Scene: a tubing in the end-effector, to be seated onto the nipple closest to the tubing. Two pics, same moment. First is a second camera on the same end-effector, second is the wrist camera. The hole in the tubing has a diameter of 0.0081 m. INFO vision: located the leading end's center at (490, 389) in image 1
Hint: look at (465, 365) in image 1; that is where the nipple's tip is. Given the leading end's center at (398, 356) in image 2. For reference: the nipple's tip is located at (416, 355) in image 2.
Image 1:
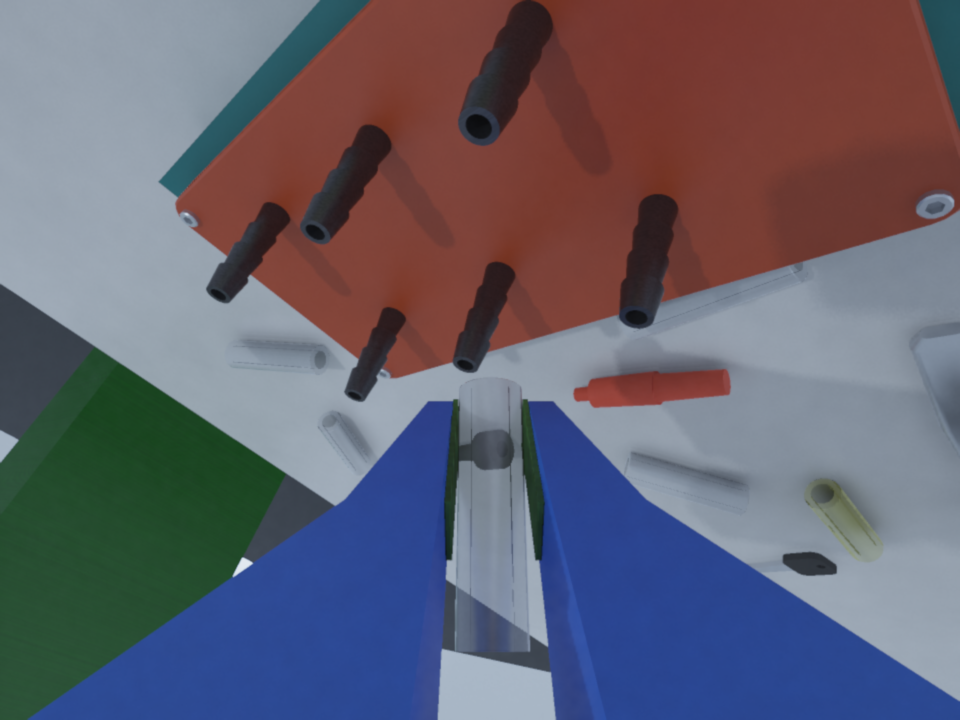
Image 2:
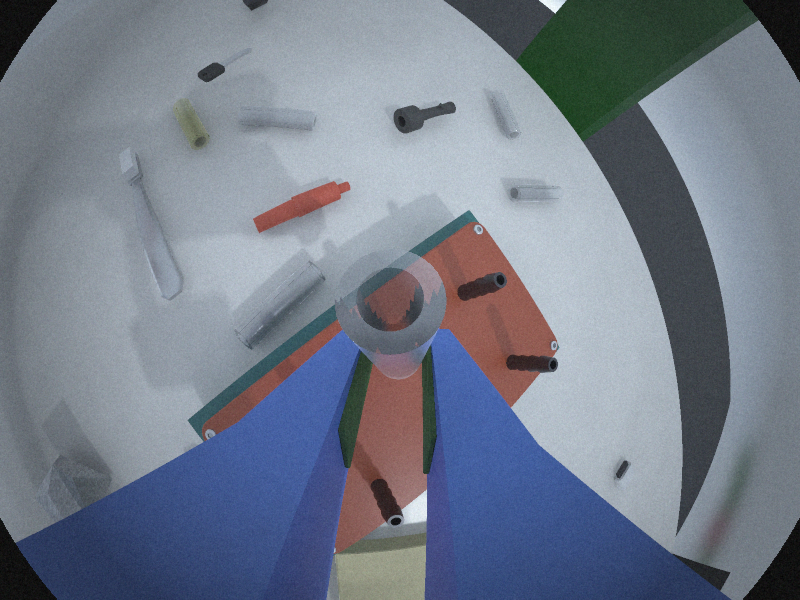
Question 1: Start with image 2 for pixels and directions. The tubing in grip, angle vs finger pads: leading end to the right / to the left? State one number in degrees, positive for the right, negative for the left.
0
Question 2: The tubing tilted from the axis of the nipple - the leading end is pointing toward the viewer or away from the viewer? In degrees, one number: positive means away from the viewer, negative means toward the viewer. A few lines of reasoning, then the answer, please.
Leading end at (398, 356)
50 mm back along its center line: (390, 300)
If it were straight, that would be at (500, 372)
The difference has a component of 111.3 px toward the viewer
At about 7.34 px/mm, that's 111.3 / 7.34 = 15.2 mm
Its rear end leans asin(15.2 / 50) = 18° that way, so its leading end points away from the viewer
So: 18
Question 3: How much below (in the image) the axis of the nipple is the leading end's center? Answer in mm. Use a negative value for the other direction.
1.1
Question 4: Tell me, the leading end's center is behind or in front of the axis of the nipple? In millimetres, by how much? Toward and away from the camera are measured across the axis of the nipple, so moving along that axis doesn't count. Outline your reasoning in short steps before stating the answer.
Image 2: leading end at (398, 356), nipple at (416, 355)
Image 1: leading end at (490, 389), nipple at (465, 365)
Let g be the gap along the axis, d the offset away from image 2's camera, and s the offset downward in image 2
s ≈ 1.1 mm
In image 2 it looks -5.2 mm out along the axis: 0.33 g + 0.95 d - 0.02 s = -5.2
In image 1 it looks 2.9 mm out along the axis: 0.85 g + 0.06 d - 0.52 s = 2.9
Solving: g = 4.6 mm, d = -7.0 mm
So: 7.0 mm in front
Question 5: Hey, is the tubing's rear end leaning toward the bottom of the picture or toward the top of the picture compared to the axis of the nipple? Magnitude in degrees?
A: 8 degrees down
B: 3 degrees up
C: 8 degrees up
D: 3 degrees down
C
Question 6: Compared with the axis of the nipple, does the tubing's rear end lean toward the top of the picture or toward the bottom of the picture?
Up
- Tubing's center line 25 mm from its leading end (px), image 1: (491, 506)
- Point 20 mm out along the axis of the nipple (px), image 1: (435, 443)
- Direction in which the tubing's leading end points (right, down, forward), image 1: [0.00, -0.91, 0.42]
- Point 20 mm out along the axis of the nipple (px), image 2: (442, 358)
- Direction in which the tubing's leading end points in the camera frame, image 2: [0.01, 0.33, 0.94]
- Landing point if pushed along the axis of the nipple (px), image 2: (394, 355)
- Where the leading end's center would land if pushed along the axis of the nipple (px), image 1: (496, 372)
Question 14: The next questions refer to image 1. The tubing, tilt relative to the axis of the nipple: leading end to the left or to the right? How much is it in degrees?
18 degrees left
